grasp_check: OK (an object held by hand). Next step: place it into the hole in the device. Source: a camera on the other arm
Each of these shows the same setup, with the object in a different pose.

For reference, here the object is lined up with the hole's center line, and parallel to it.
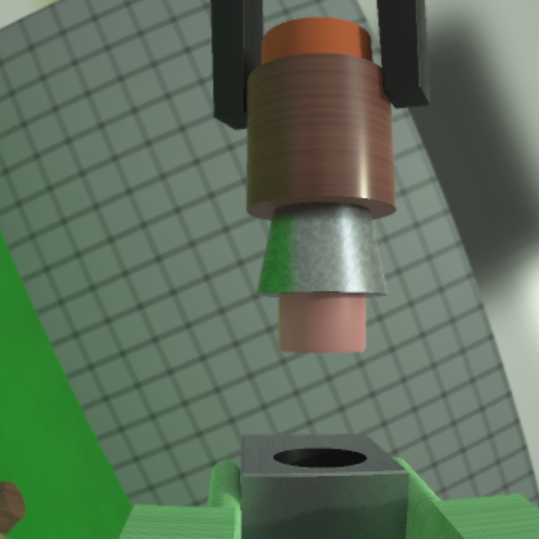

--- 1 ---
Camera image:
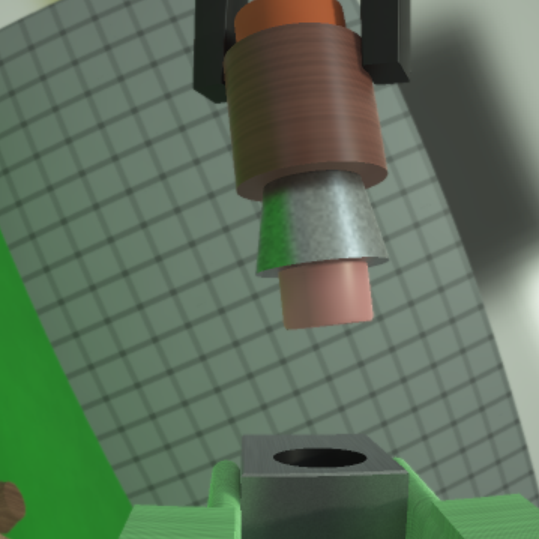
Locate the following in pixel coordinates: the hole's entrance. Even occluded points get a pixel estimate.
(320, 457)
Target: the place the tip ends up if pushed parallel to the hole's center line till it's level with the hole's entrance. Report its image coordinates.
(326, 461)

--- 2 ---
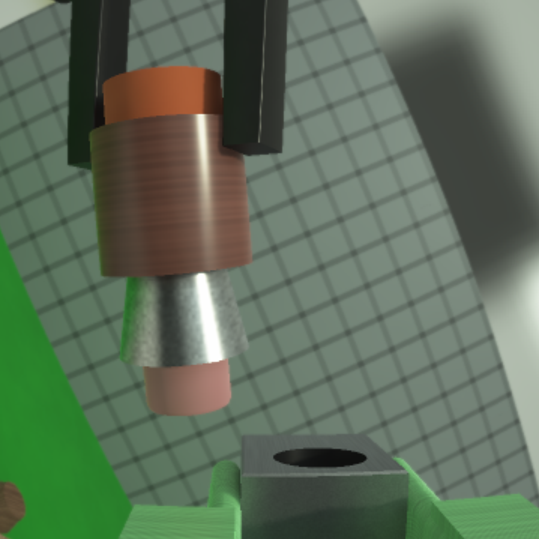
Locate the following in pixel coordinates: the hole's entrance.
(320, 457)
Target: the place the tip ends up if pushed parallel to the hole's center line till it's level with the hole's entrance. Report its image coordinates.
(189, 452)

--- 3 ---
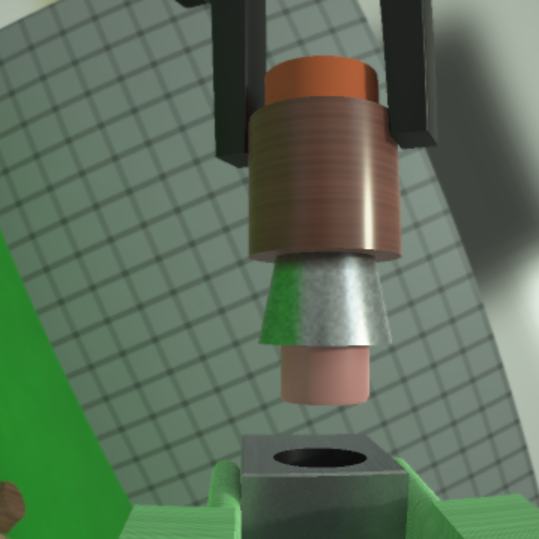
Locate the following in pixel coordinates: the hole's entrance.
(320, 457)
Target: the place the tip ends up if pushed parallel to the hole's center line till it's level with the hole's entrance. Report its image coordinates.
(323, 459)

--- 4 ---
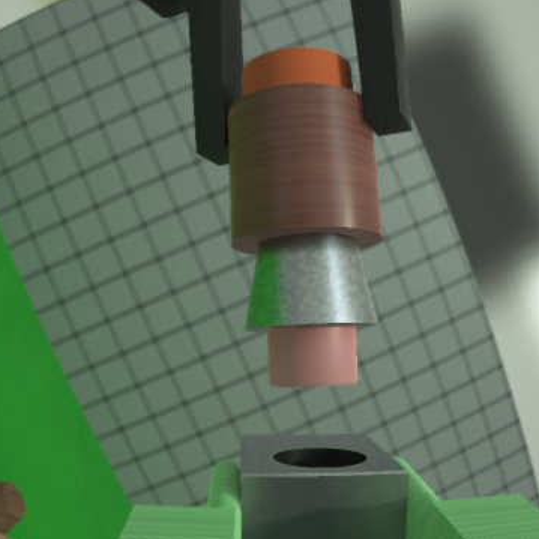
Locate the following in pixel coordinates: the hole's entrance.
(320, 457)
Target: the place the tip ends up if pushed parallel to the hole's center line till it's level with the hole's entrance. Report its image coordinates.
(312, 459)

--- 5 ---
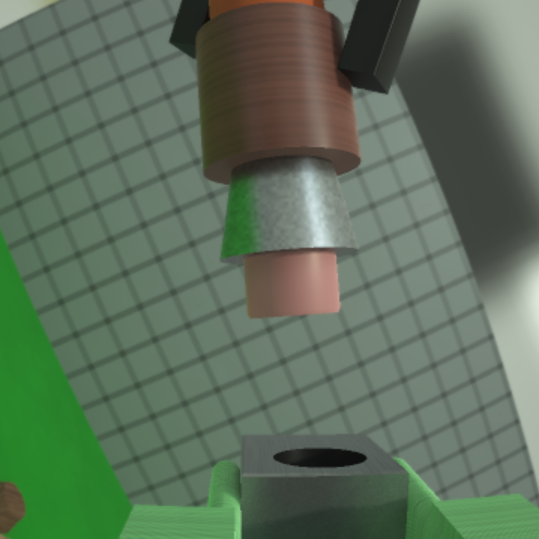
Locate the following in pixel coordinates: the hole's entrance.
(320, 457)
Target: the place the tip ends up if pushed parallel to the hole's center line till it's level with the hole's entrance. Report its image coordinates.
(292, 465)

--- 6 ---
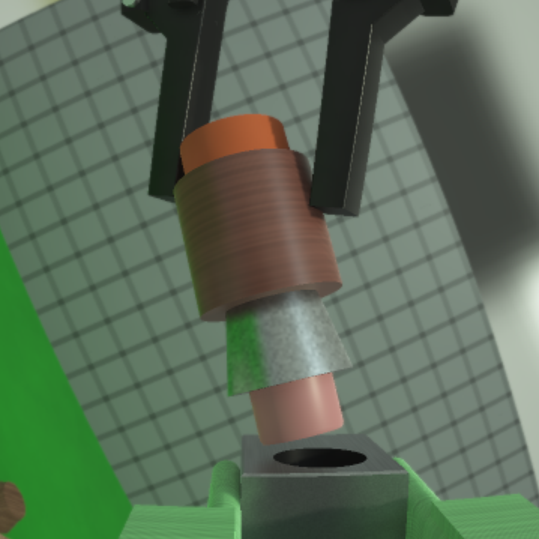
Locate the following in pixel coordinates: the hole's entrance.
(320, 457)
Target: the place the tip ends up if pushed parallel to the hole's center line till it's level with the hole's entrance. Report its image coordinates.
(302, 455)

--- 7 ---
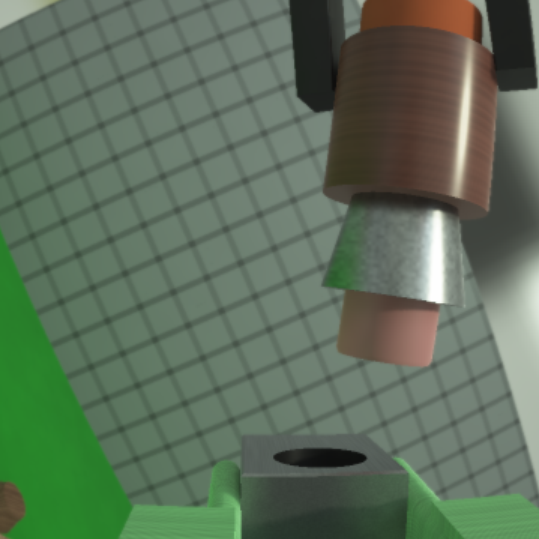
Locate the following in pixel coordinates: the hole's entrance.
(320, 457)
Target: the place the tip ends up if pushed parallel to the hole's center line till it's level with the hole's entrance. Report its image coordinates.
(380, 471)
